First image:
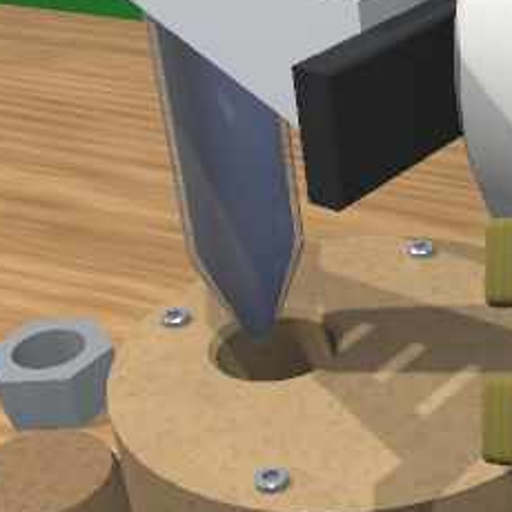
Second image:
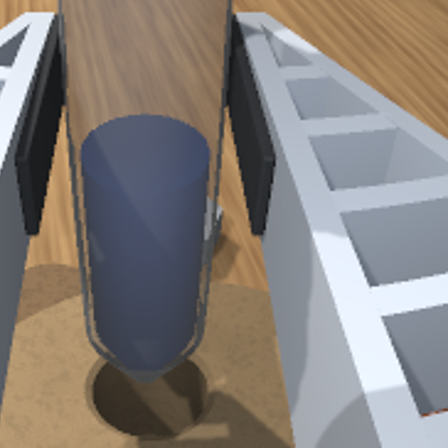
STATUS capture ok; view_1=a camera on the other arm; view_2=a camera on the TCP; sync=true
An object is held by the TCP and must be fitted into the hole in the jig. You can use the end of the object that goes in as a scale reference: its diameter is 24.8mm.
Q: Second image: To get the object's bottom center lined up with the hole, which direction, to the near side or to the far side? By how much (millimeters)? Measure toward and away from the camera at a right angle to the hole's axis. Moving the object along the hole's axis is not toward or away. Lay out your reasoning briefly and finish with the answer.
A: The second image: bottom at x=145, y=373, hole at x=150, y=387
The first image: bottom at x=259, y=334, hole at x=275, y=343
Let g be the gap along the axis, d the offset away from the second image's camera, and s the offset to the right in the second image
s ≈ -1.2 mm
In the second image it looks 3.8 mm out along the axis: 0.48 g + 0.88 d + 0.01 s = 3.8
In the first image it looks 2.4 mm out along the axis: 0.85 g + 0.39 d + 0.36 s = 2.4
Solving: g = 1.8 mm, d = 3.4 mm
Answer: Near side, 3.4 mm

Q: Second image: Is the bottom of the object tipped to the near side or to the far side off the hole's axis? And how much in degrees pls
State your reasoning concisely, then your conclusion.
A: If it were straight, the object would be seen about 30° from end-on
It's seen about 30° from end-on
Its tail end leans 30 - 30 = 0°
Answer: 0°

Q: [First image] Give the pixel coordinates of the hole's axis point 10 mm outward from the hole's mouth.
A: x=270, y=304

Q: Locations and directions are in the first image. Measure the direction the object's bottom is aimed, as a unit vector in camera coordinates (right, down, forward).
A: [0.04, 0.84, 0.54]

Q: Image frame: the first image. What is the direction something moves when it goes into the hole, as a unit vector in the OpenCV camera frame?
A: [0.04, 0.84, 0.54]

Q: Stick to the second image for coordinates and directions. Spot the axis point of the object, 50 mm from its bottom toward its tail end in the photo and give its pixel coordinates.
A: x=145, y=244

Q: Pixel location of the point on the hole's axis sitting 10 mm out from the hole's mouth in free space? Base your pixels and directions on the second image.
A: x=150, y=368

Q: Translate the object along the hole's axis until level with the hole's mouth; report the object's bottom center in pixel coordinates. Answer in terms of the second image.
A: x=145, y=376

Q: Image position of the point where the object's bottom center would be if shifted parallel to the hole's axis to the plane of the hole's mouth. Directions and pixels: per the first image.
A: x=260, y=341

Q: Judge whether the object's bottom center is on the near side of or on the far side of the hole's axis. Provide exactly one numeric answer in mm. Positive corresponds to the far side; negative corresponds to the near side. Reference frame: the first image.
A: 1.8

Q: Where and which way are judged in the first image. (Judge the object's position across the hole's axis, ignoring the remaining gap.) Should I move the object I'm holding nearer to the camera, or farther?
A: I should move it nearer.
